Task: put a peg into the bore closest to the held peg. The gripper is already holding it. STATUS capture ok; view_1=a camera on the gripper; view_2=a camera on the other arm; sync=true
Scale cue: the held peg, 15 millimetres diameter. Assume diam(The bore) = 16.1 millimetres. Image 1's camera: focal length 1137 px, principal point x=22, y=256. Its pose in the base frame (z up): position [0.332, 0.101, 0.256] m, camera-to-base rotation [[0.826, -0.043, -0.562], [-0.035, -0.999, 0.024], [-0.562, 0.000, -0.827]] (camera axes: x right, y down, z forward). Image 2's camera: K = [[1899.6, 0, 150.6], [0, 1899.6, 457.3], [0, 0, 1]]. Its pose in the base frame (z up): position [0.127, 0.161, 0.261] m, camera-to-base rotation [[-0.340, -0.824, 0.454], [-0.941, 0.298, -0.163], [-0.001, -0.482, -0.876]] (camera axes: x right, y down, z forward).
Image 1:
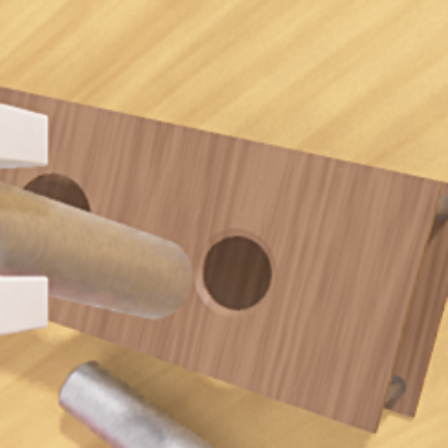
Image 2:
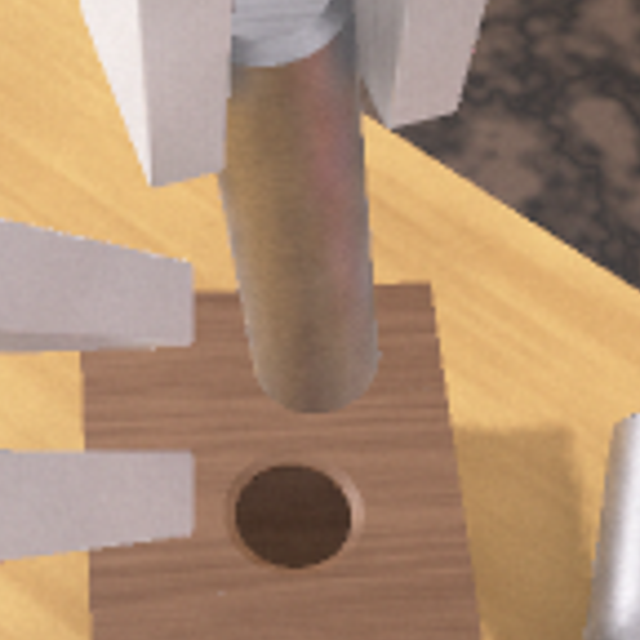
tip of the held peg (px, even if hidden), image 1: x=160, y=280
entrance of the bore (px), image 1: x=234, y=273
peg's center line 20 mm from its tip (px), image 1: x=106, y=264
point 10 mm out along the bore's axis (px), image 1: x=214, y=273
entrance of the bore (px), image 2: x=293, y=512
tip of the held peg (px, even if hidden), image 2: x=316, y=364
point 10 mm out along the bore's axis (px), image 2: x=298, y=478
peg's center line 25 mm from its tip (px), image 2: x=302, y=254
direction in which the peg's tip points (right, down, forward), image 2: [0.14, 0.43, 0.89]
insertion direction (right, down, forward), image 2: [0.00, 0.48, 0.88]
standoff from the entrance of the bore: 36.6 mm
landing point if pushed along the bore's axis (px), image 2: x=296, y=504
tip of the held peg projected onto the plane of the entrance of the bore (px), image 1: x=239, y=277

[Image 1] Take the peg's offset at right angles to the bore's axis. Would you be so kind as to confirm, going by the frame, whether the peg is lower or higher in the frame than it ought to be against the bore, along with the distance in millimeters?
Lower, 0.9 mm

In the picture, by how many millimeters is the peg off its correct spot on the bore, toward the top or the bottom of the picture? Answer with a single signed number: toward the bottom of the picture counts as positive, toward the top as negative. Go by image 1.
+0.9 mm

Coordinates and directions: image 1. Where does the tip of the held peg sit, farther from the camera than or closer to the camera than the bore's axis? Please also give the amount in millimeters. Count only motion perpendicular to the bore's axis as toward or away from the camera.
1.1 mm closer

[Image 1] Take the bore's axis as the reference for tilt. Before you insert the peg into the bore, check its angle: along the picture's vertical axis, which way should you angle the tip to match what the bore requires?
Up
